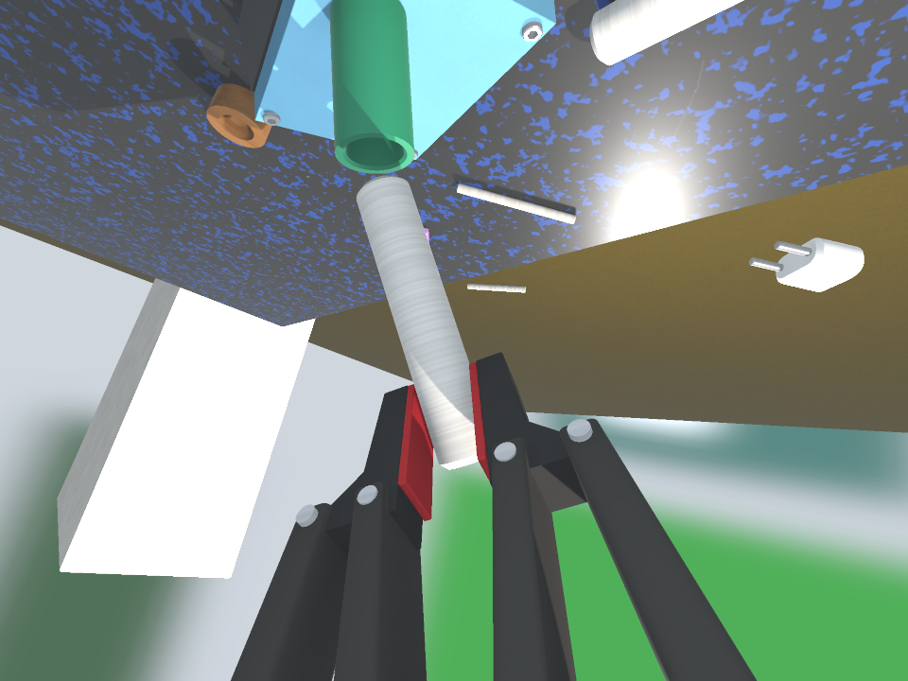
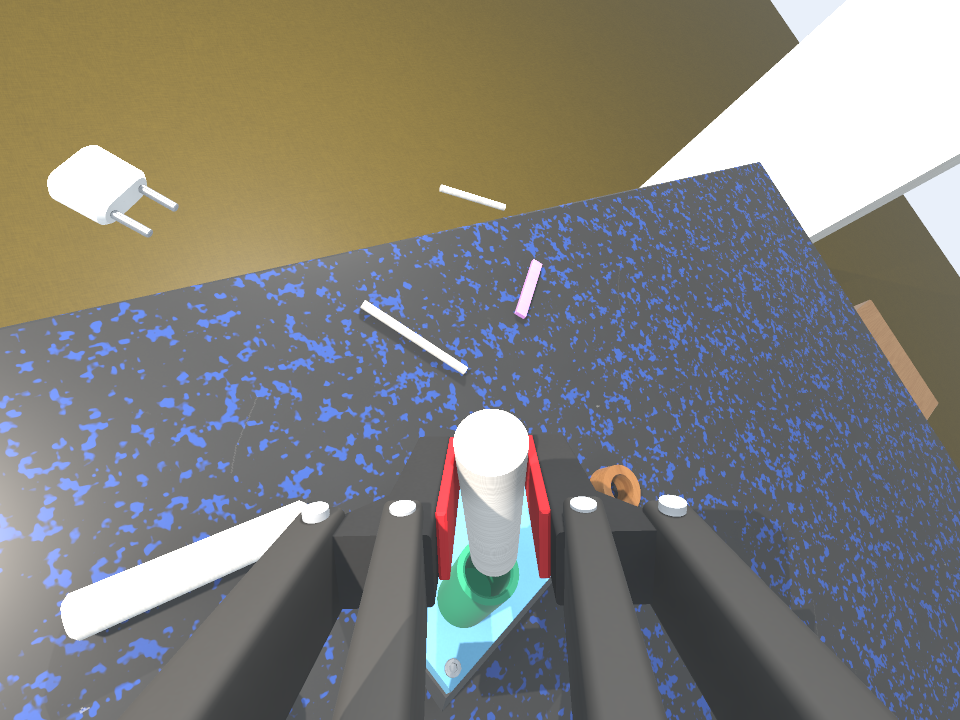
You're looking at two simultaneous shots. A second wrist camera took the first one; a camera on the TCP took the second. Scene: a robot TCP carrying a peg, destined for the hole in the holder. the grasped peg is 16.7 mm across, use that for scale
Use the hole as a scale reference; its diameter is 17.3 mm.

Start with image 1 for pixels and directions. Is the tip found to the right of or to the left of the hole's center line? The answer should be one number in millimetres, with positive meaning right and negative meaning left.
1.4
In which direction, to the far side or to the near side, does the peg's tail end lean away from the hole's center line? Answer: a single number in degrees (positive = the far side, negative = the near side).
-6
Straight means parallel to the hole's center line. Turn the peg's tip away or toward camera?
toward
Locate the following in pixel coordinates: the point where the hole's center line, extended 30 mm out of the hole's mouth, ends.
[379, 252]
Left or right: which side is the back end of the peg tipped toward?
Right
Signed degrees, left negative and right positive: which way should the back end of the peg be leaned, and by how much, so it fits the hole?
-14°
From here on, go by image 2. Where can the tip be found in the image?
[493, 553]
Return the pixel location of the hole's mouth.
[488, 570]
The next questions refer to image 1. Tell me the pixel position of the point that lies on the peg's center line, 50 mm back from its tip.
[431, 341]
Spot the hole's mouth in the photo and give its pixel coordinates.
[375, 155]
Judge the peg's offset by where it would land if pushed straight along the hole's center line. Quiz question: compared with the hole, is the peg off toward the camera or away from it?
Away from it
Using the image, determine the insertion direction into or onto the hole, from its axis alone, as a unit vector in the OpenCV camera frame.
[-0.06, -0.99, 0.11]
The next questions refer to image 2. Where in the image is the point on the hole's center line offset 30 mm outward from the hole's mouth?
[511, 545]
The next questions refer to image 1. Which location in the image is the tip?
[381, 187]
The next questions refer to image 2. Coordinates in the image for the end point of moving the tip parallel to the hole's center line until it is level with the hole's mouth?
[488, 560]
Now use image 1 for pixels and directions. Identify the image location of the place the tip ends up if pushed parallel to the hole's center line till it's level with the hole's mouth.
[380, 160]
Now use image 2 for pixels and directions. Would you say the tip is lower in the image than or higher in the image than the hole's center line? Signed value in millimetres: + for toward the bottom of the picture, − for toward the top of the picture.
-3.6
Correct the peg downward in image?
Yes
